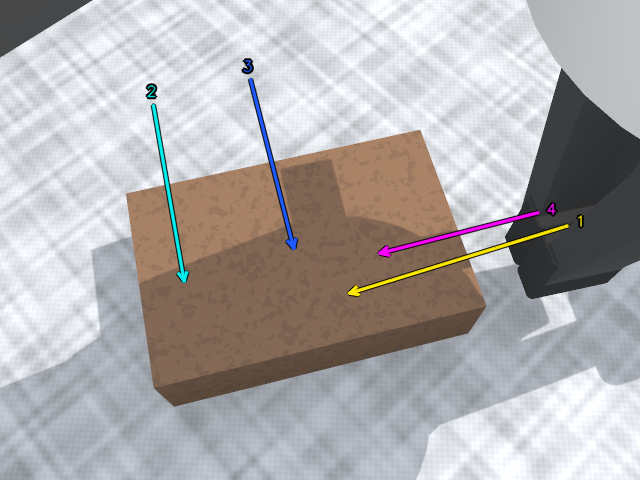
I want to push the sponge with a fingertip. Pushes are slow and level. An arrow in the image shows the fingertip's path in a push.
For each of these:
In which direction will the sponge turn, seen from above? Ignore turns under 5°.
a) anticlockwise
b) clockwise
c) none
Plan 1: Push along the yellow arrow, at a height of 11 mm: b
